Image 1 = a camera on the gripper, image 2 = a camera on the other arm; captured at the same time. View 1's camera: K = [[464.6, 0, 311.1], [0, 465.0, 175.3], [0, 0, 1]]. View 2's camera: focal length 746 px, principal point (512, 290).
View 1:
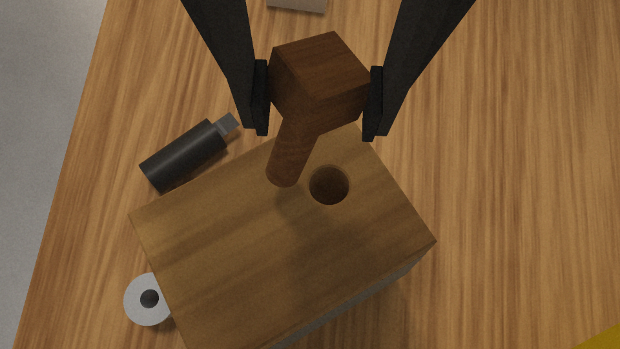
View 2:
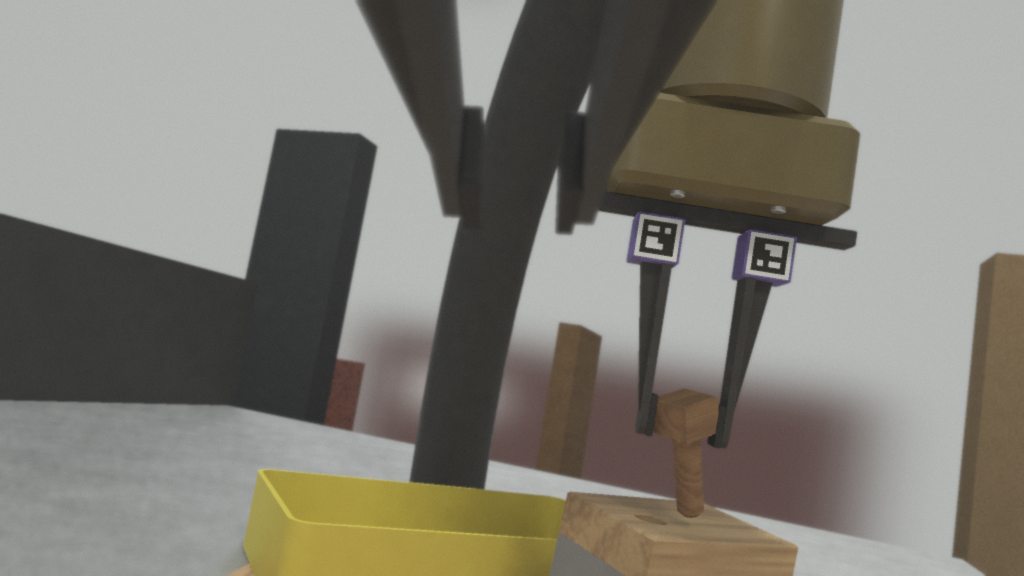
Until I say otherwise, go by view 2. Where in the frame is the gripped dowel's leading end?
(690, 513)
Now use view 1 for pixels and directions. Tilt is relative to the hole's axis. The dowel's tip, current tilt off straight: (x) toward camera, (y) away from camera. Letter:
x
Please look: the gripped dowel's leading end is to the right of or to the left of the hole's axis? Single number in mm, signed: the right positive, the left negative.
-13.3
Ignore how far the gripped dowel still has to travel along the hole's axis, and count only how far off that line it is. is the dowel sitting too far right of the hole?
no
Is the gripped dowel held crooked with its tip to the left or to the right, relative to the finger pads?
left
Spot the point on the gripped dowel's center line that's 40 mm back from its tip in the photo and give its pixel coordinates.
(321, 76)
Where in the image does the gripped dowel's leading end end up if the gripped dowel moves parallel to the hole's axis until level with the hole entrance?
(282, 182)
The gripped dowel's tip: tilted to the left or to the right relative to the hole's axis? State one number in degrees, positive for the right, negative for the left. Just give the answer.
-18
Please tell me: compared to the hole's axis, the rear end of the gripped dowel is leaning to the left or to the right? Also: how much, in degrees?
right, 18°
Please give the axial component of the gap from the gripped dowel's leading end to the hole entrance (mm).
4.9 mm
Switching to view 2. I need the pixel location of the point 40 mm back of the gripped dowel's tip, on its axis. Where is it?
(685, 407)
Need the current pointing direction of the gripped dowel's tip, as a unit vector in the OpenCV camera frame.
[0.09, 0.98, 0.16]
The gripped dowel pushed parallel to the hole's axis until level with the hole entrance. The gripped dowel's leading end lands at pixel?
(687, 527)
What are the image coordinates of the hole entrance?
(650, 518)
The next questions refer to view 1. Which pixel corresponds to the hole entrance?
(329, 184)
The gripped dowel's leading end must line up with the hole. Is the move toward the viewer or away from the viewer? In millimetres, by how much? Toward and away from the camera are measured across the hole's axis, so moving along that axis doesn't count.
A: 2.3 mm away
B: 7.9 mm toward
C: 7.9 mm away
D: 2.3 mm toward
D
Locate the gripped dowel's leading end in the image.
(281, 176)
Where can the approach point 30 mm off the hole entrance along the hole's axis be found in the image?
(330, 139)
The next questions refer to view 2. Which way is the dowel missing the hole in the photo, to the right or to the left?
It's missing it to the right.
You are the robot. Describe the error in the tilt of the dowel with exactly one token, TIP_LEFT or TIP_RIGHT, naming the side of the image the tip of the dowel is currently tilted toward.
TIP_RIGHT
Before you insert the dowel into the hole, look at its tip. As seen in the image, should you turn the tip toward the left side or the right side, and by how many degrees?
The left side, 13 degrees
